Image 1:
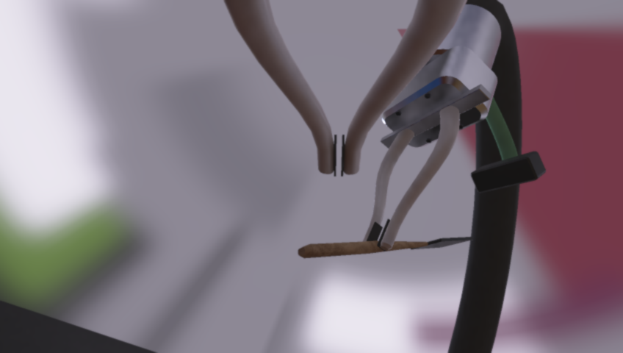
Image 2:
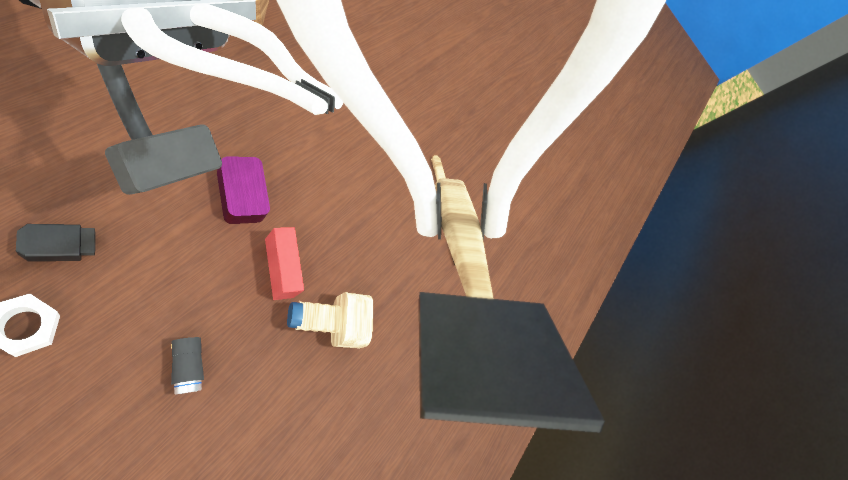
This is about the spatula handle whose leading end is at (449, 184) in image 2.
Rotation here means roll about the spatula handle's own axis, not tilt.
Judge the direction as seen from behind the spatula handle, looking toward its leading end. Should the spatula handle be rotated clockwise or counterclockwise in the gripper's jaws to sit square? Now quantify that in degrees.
counterclockwise, 7°

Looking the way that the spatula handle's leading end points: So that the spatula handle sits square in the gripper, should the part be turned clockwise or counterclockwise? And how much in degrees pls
counterclockwise, 7°

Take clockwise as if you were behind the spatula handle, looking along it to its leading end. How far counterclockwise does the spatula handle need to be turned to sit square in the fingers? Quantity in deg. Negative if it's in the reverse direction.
7

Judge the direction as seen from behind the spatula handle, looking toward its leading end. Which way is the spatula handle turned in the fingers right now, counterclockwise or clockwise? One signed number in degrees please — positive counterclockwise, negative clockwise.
-7
